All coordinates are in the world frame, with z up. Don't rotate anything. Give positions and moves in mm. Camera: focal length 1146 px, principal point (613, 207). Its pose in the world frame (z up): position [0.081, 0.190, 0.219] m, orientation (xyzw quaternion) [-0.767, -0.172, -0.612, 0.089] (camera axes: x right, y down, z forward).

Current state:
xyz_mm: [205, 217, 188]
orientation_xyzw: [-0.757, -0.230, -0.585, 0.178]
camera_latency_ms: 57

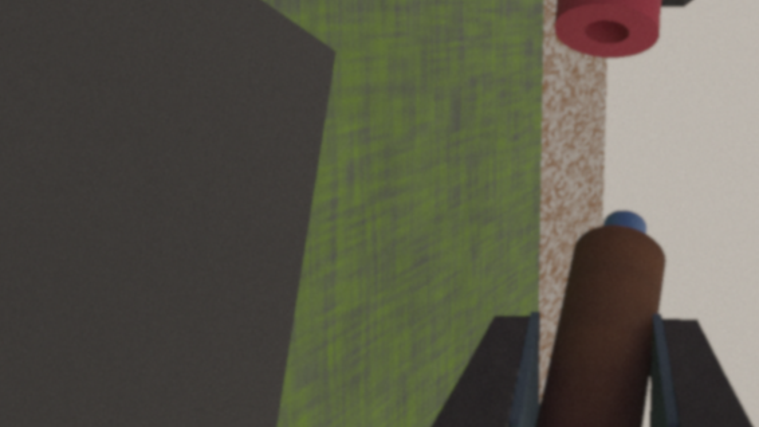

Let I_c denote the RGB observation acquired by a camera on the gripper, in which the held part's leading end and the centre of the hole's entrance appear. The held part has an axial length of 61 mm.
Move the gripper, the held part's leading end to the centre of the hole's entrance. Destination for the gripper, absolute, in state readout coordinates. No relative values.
[199, 240, 183]
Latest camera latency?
57 ms
